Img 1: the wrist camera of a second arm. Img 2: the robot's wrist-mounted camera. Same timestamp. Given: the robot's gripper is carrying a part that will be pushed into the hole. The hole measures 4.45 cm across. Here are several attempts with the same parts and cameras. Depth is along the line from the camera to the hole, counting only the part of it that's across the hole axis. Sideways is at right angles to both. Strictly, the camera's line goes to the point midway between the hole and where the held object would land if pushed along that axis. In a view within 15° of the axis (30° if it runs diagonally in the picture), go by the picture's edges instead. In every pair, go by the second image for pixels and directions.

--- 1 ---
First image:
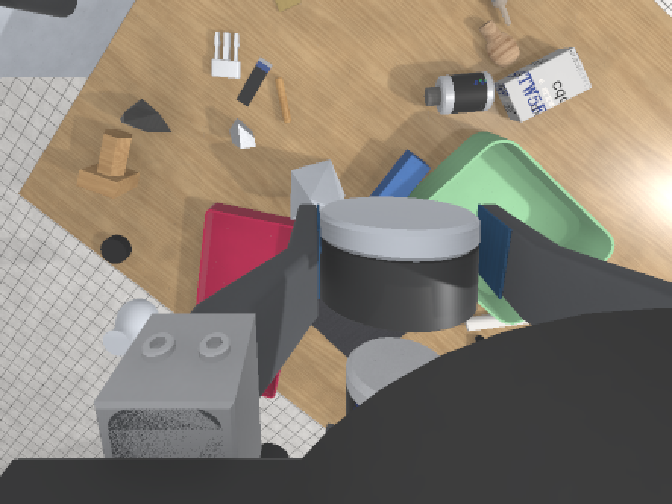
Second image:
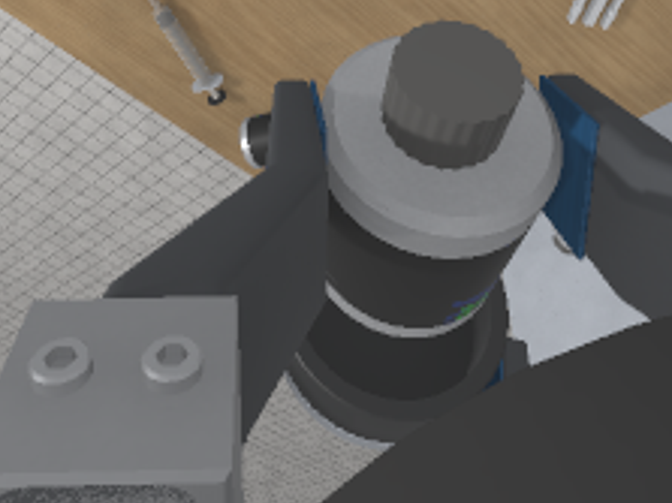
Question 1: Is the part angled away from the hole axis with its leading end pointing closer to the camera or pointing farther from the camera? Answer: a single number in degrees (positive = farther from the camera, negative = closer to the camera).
0

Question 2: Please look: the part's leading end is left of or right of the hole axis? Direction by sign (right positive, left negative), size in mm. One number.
-1.9

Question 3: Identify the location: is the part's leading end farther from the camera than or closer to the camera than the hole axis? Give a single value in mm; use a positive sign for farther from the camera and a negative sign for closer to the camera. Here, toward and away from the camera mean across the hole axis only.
-1.4

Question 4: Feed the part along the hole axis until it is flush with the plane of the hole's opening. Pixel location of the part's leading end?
[381, 293]

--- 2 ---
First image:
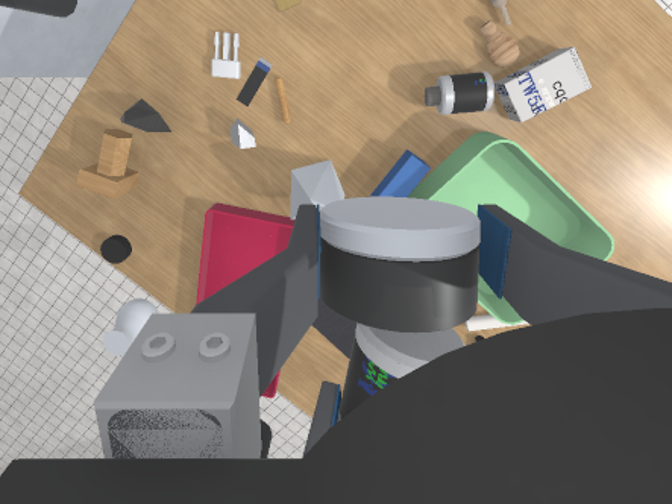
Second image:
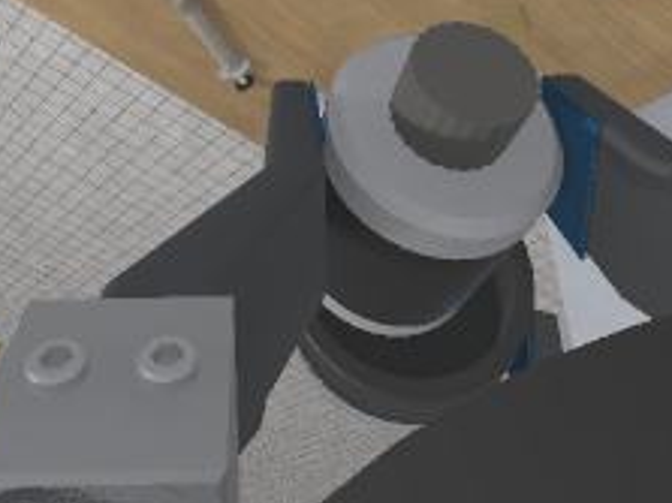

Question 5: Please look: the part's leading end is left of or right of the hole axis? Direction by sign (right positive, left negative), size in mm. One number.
-6.1

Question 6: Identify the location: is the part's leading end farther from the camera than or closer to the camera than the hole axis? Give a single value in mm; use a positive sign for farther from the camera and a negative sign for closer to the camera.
-2.1

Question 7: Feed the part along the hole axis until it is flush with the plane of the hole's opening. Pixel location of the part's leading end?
[376, 266]

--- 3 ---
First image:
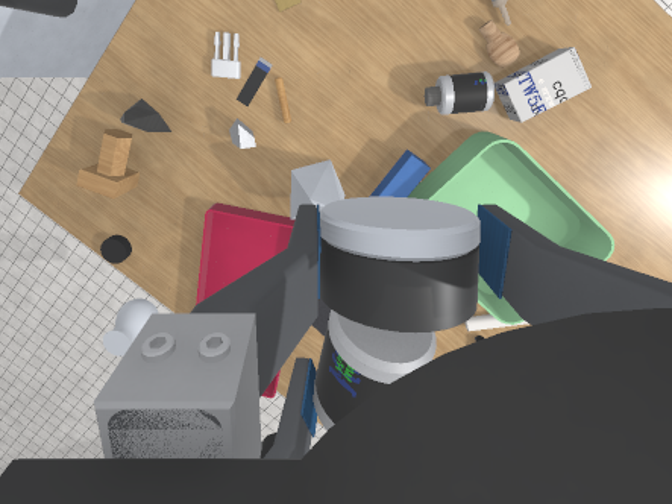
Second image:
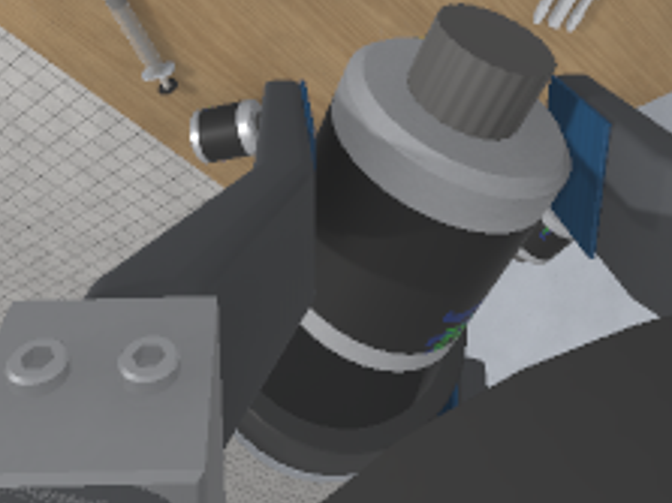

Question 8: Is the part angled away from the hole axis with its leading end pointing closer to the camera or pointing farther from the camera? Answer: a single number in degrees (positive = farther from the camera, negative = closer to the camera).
-20

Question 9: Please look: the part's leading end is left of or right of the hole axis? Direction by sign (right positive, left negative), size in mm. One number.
3.0

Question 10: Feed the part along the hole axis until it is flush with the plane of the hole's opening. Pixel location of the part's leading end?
[352, 303]

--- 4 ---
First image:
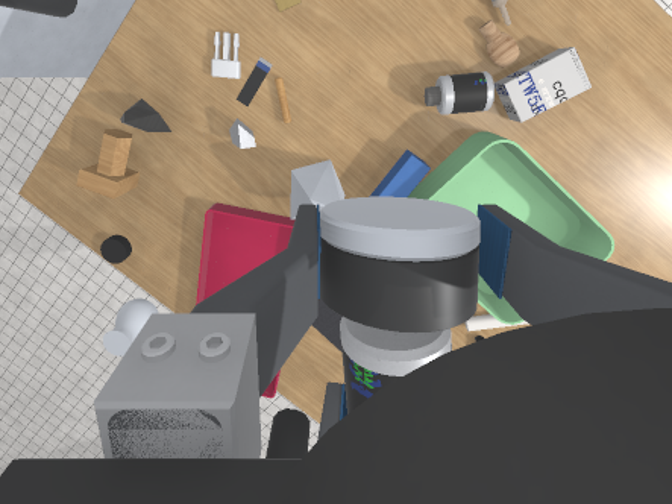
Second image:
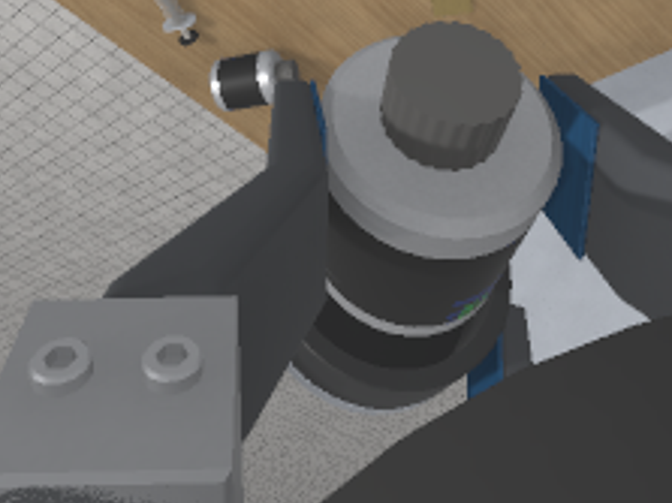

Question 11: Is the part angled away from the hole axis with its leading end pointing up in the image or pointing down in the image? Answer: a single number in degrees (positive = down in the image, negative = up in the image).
4

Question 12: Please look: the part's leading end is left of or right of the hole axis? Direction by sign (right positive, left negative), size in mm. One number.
0.1

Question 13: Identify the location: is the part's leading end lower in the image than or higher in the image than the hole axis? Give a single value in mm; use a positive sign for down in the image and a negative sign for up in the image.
1.0

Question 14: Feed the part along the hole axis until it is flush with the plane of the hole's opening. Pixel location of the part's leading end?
[389, 258]

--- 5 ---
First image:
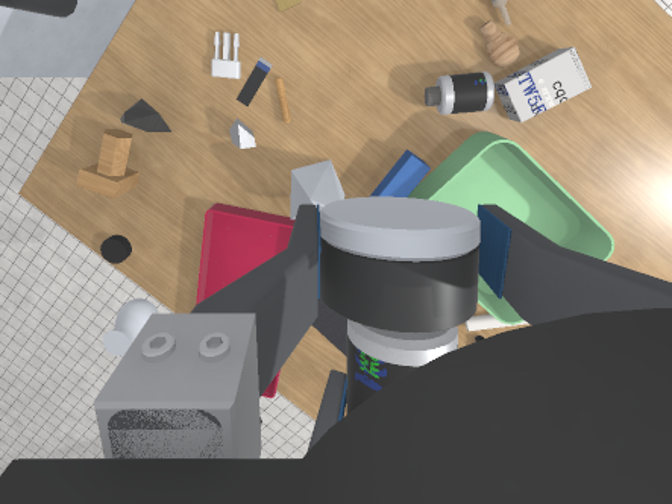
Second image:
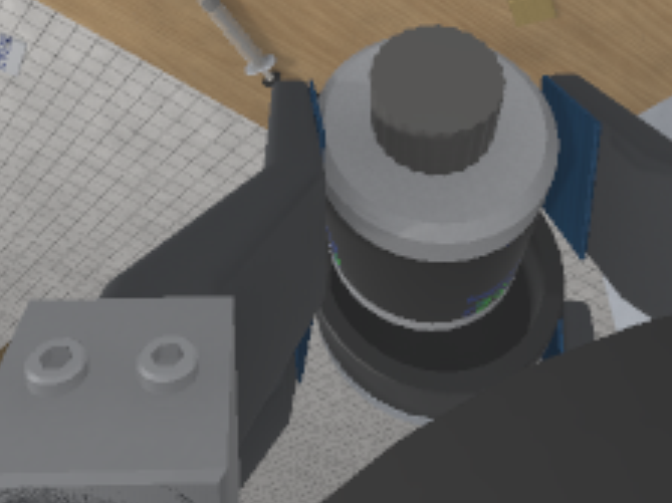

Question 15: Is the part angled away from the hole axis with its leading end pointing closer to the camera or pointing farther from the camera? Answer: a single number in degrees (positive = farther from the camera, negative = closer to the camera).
2

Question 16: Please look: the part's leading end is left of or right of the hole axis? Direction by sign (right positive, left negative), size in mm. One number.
-2.5

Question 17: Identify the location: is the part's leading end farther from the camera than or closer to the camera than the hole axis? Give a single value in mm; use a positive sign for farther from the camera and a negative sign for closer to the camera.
0.1

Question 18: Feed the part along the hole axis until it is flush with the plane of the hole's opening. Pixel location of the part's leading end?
[418, 253]

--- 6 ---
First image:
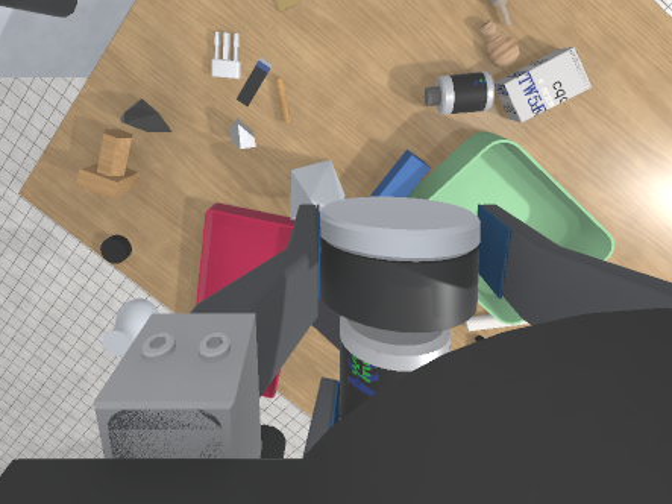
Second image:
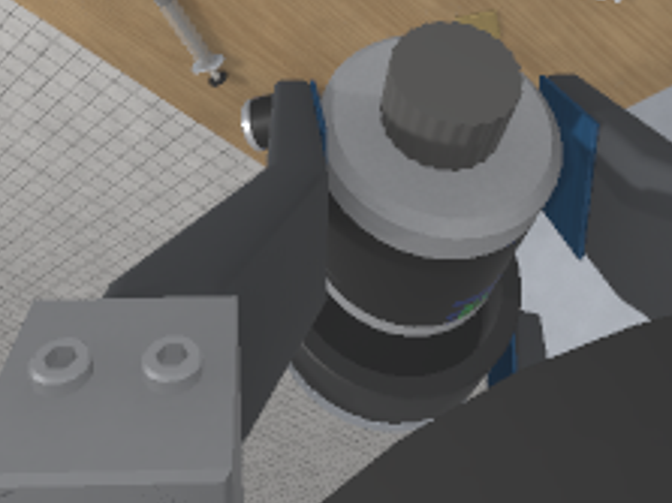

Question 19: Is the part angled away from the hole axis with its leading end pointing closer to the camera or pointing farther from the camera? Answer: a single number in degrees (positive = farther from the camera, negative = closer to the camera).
0

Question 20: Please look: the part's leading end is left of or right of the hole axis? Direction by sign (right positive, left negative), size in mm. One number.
0.0

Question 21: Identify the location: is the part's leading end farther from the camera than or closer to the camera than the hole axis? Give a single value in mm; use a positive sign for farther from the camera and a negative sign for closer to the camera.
0.0

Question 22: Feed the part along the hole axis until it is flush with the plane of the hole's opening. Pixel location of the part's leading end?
[393, 261]
